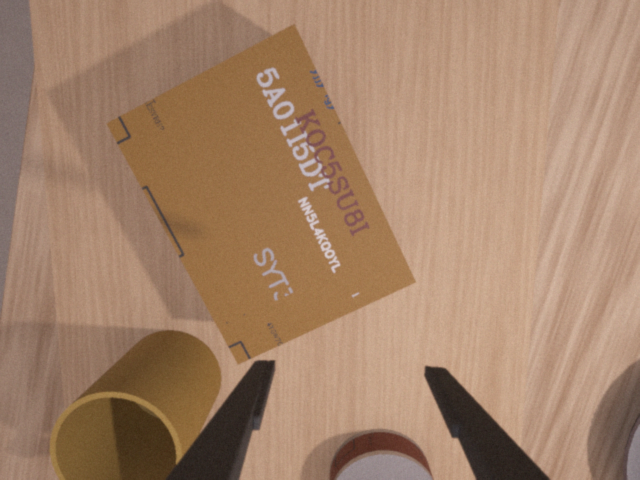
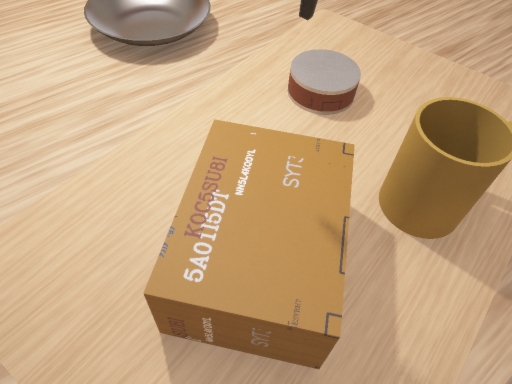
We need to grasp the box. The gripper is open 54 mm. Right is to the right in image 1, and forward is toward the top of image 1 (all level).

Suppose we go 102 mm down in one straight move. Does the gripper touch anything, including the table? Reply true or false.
false
